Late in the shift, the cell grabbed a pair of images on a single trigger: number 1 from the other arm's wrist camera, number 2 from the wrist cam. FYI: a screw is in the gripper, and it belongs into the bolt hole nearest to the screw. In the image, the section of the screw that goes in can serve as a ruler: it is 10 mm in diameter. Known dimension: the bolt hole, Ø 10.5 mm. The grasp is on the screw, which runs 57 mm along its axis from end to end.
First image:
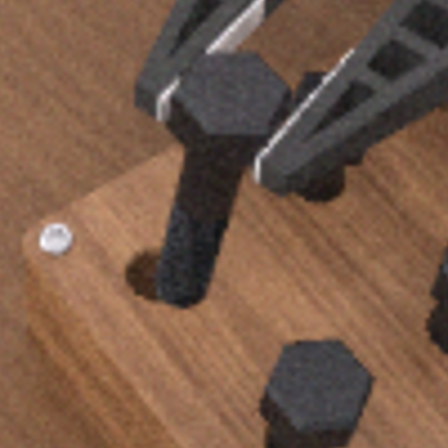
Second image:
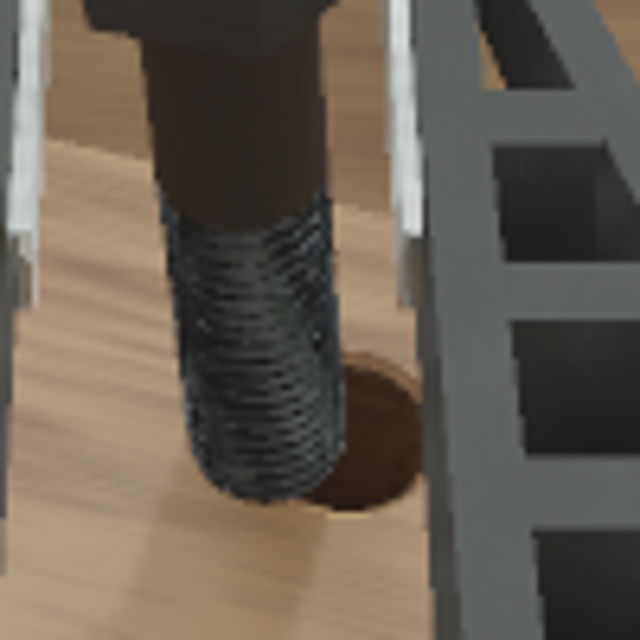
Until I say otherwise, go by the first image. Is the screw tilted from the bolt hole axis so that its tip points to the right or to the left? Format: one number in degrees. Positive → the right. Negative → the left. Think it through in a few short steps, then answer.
Tip at [180, 285]
50 mm back along its center line: [226, 117]
If it were straight, that would be at [206, 114]
The difference has a component of 20.2 px to the right
At about 6.71 px/mm, that's 20.2 / 6.71 = 3.0 mm
Its back end leans asin(3.0 / 50) = 3° that way, so its tip points to the left
=> -3
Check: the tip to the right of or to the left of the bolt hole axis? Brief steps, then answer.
Tip at [180, 285], bolt hole at [156, 274]
Gap along the axis ≈ 0.4 mm
Pushed straight in, it lands at [180, 287]
Its miss has a component of 25.2 px to the right
Scale that way ≈ 5.54 px/mm
Offset = 25.2 / 5.54 = 4.5 mm
=> right
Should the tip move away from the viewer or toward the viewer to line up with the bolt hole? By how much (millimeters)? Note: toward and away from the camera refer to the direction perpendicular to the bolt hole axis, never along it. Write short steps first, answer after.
The first image: tip at [180, 285], bolt hole at [156, 274]
The second image: tip at [267, 436], bolt hole at [345, 431]
Let g be the gap along the axis, d the offset away from the first image's camera, and s the offset to the right in the first image
s ≈ 4.5 mm
In the first image it looks -1.5 mm out along the axis: 0.52 g + 0.85 d - 0.02 s = -1.5
In the second image it looks -0.5 mm out along the axis: 0.55 g - 0.7 d - 0.46 s = -0.5
Solving: g = 0.4 mm, d = -1.9 mm
=> 1.9 mm away
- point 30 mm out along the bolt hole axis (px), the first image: [168, 178]
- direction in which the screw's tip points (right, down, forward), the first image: [-0.08, 0.57, 0.82]
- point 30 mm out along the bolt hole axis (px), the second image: [355, 123]
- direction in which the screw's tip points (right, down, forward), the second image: [0.06, 0.74, 0.67]
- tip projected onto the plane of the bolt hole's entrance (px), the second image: [267, 440]
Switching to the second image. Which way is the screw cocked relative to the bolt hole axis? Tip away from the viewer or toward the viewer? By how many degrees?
2° away
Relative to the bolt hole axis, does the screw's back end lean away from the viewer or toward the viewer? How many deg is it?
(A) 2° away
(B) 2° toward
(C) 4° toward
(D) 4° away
B
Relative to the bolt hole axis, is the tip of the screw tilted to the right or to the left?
right
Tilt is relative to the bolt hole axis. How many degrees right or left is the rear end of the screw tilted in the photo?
3° left.
